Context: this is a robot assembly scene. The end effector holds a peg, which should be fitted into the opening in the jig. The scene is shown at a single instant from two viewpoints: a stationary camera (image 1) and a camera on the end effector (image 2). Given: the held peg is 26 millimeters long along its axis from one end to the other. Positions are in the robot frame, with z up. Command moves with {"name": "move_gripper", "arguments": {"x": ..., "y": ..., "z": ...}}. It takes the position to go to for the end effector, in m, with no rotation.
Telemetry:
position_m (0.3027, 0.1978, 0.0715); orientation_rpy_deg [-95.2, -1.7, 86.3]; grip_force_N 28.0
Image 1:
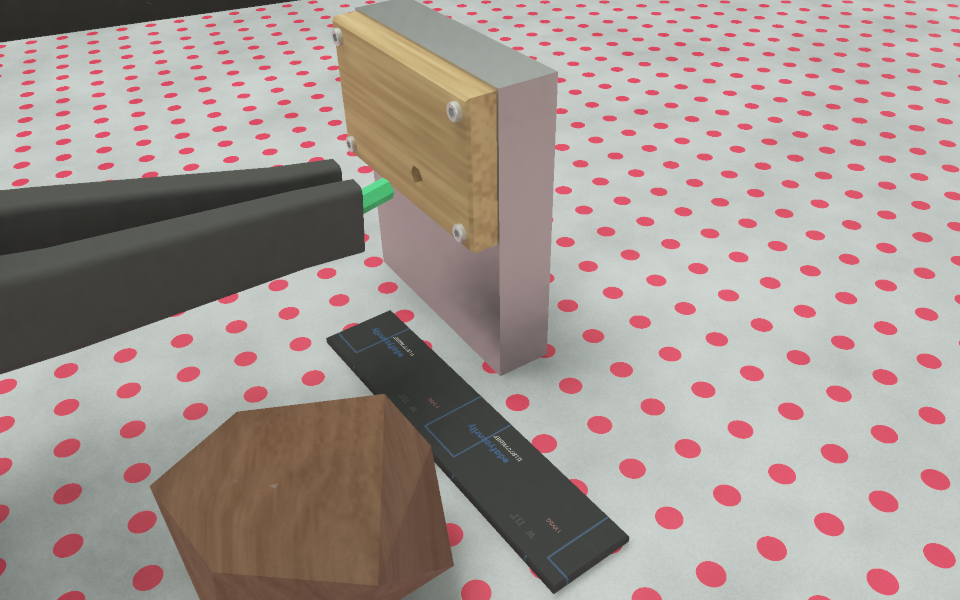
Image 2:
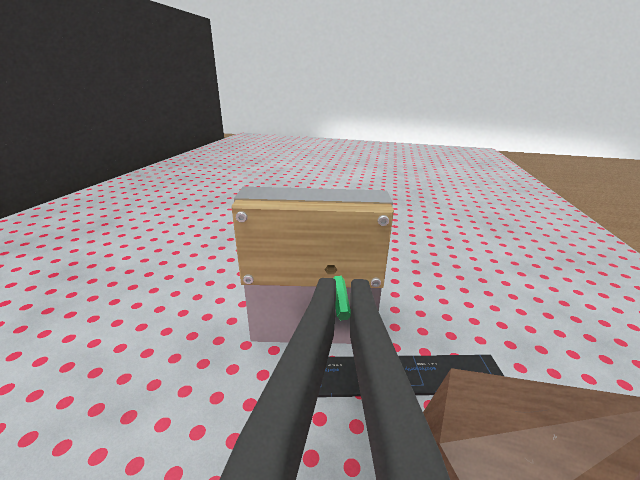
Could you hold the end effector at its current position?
{"name": "move_gripper", "arguments": {"x": 0.3027, "y": 0.1978, "z": 0.0715}}
